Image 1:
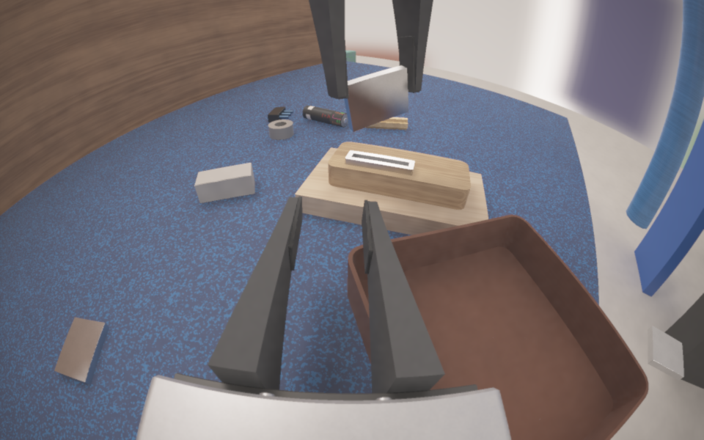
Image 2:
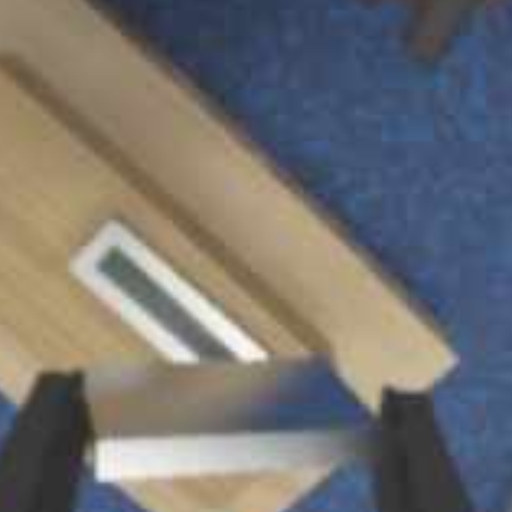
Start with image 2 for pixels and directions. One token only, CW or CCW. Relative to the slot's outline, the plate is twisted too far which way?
CCW
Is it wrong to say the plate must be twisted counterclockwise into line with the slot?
Yes
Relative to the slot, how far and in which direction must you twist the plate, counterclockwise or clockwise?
Twist it 41° clockwise.
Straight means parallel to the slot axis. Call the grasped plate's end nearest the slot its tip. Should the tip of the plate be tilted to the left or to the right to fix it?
The tip should be tilted to the right.
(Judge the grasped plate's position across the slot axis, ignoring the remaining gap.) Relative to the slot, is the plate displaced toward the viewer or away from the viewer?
Toward the viewer
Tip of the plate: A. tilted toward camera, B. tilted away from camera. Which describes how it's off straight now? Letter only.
B
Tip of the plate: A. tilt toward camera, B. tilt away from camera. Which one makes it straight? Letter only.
A
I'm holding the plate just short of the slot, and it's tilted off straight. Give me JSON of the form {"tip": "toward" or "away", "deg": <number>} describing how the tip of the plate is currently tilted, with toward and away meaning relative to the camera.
{"tip": "away", "deg": 8}
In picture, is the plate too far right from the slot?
Yes
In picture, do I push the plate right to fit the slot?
No
